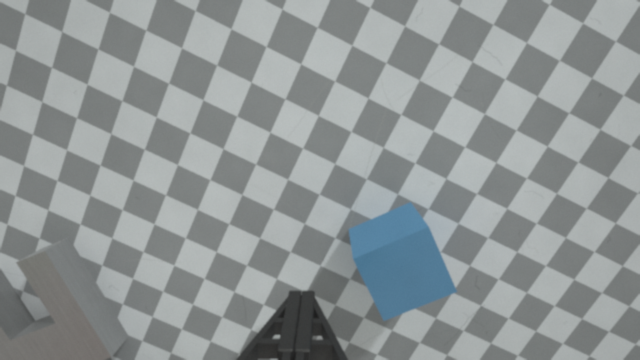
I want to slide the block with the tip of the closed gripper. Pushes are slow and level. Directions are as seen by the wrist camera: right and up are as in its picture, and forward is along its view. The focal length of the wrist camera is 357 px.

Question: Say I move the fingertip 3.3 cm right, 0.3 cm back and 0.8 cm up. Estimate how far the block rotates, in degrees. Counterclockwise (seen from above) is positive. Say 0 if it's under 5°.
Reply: 28

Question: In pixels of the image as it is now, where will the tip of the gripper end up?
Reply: (383, 281)

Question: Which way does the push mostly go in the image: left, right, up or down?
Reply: right

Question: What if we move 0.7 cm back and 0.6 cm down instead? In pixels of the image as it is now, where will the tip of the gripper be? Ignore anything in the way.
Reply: (301, 319)

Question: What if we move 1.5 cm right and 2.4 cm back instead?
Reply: (342, 321)

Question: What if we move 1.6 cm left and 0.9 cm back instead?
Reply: (259, 306)
